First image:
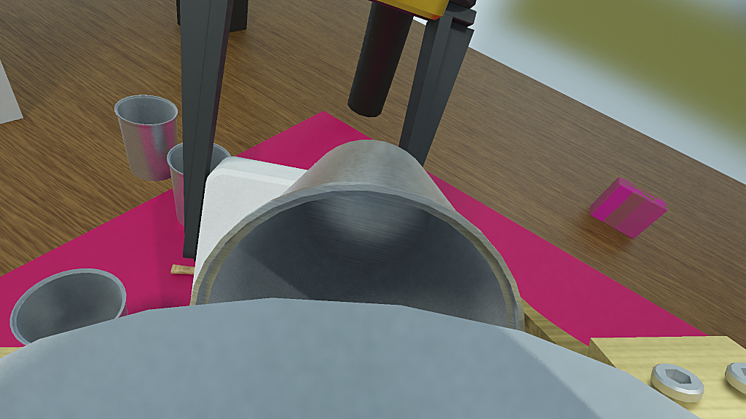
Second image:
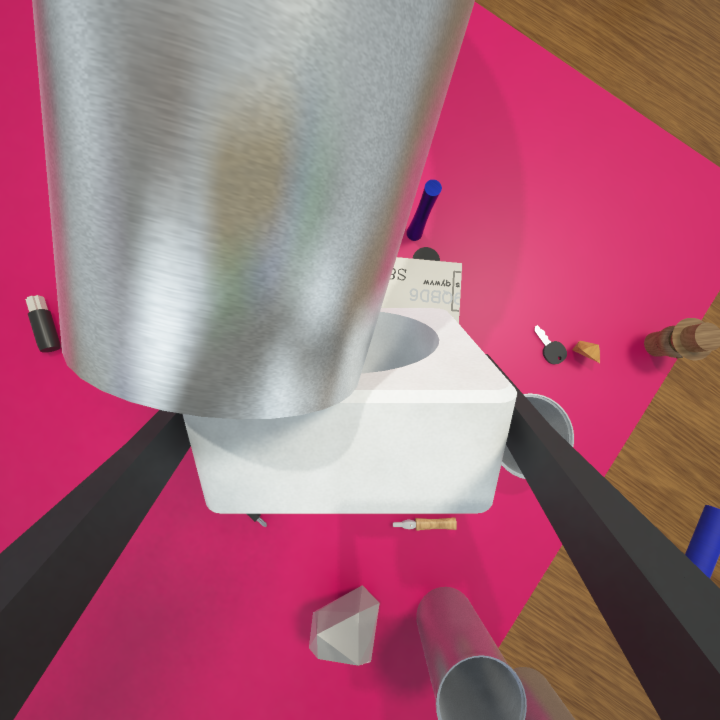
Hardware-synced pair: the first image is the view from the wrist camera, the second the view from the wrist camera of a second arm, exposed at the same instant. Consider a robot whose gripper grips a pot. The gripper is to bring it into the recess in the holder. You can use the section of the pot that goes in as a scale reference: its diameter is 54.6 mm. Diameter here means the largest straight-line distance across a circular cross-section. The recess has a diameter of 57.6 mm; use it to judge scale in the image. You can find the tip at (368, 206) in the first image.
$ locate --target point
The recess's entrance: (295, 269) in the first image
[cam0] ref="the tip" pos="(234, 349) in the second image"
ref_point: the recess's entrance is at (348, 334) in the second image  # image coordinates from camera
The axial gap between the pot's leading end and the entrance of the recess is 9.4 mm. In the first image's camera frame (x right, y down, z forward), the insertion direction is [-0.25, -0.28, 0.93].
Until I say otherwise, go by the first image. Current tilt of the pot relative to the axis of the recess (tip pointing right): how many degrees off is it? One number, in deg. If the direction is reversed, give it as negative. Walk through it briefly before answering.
Tip at (368, 206)
50 mm back along its center line: (363, 259)
If it were straight, that would be at (409, 253)
The difference has a component of 44.5 px left
At about 3.5 px/mm, that's 44.5 / 3.5 = 12.7 mm
Its rear end leans asin(12.7 / 50) = 15° that way, so its tip points right
Answer: 15
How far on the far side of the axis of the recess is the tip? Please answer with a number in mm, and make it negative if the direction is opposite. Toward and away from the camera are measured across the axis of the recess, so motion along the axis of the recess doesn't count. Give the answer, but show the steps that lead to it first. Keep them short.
The first image: tip at (368, 206), recess at (295, 269)
The second image: tip at (234, 349), recess at (348, 334)
Let g be the gap along the axis, d the offset away from the first image's camera, and s the offset to the right in the first image
s ≈ 38.4 mm
In the first image it looks -21.7 mm out along the axis: 0.43 g + 0.87 d - 0.24 s = -21.7
In the second image it looks -3.0 mm out along the axis: 0.94 g + 0.29 d - 0.17 s = -3.0
Solving: g = 9.7 mm, d = -19.1 mm
Answer: -19.1
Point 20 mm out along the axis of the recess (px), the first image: (297, 291)
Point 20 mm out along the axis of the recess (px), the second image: (347, 271)
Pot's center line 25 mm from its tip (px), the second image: (251, 227)
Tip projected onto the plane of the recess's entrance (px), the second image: (241, 388)
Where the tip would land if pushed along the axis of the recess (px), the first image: (363, 200)
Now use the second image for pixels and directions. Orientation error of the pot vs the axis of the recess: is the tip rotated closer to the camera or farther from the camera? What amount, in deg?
2° closer
